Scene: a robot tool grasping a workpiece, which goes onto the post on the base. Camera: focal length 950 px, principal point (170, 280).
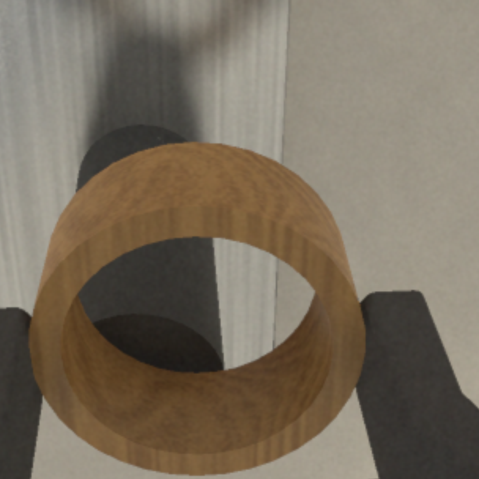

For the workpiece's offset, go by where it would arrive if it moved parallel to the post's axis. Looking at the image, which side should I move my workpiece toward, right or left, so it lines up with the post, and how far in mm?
Left, 7.6 mm
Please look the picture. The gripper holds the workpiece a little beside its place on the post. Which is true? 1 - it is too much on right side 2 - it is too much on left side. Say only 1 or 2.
1
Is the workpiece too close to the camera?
Yes.
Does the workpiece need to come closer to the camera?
No.
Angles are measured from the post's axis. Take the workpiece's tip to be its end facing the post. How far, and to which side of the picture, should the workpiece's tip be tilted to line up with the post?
2° to the left
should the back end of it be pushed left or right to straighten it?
right
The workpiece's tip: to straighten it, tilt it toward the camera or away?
Toward, by 2°.
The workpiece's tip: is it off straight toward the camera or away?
Away, by 2°.
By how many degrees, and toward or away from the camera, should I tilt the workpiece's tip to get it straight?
2 degrees, toward the camera.
